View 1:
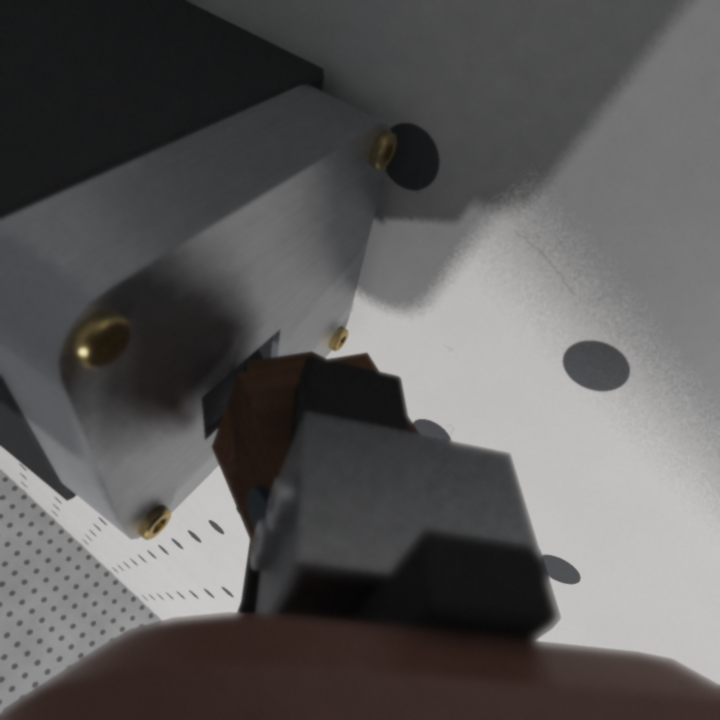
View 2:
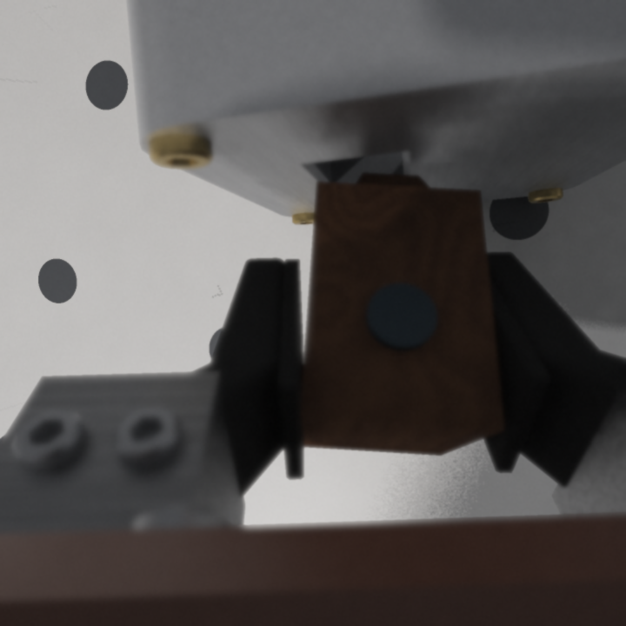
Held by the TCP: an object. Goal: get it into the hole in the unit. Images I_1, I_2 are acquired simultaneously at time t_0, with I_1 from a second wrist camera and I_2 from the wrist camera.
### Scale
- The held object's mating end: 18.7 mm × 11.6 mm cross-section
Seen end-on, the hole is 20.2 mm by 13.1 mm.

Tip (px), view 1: (274, 370)
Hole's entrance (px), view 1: (243, 384)
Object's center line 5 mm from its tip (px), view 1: (284, 389)
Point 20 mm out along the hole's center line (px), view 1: (323, 439)
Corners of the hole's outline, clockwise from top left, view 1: (205, 397), (276, 334), (273, 373), (208, 434)
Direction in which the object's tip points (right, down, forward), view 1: [-0.47, -0.75, 0.46]
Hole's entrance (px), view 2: (362, 174)
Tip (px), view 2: (384, 201)
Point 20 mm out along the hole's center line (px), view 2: (369, 298)
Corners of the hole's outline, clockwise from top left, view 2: (308, 164), (402, 153), (404, 182), (332, 190)
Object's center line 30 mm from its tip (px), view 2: (383, 371)
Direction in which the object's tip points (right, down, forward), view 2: [0.06, -0.92, 0.39]
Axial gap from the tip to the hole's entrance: 3.8 mm
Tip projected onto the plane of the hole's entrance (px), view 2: (382, 178)
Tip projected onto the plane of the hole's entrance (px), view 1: (259, 360)
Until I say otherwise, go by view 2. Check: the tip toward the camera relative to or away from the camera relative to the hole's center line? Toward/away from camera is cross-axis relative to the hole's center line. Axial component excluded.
Away
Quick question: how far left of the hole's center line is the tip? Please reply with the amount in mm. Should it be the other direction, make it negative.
-3.4
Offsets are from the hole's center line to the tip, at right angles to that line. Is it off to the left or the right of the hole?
right
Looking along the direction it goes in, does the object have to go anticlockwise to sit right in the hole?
Yes
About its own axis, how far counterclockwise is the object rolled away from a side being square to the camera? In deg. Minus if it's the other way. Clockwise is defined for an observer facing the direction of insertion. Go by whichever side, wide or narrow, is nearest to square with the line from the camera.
-8
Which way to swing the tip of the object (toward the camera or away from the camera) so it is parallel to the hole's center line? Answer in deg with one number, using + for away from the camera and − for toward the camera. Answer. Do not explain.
-28
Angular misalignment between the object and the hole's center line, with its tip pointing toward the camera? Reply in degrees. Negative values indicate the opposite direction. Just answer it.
-28
